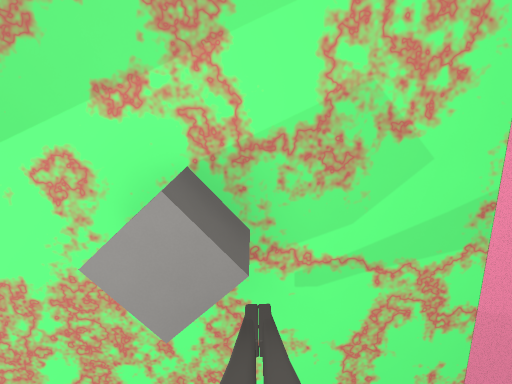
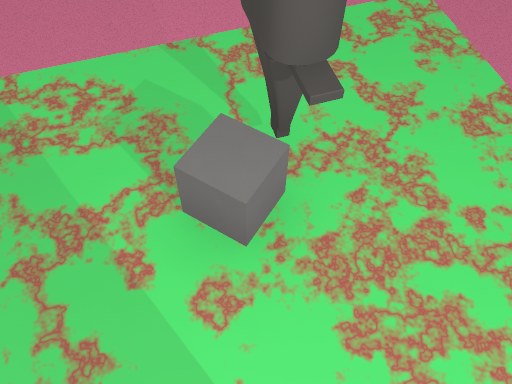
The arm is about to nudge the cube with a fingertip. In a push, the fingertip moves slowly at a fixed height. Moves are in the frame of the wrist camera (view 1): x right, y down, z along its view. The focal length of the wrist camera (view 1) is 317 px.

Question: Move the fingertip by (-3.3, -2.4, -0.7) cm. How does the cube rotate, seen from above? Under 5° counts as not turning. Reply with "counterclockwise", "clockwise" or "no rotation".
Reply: clockwise

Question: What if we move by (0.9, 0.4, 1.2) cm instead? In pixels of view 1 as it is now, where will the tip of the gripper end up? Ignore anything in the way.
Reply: (274, 309)

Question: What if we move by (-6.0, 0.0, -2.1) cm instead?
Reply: (123, 328)

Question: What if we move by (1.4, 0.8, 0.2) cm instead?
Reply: (284, 324)
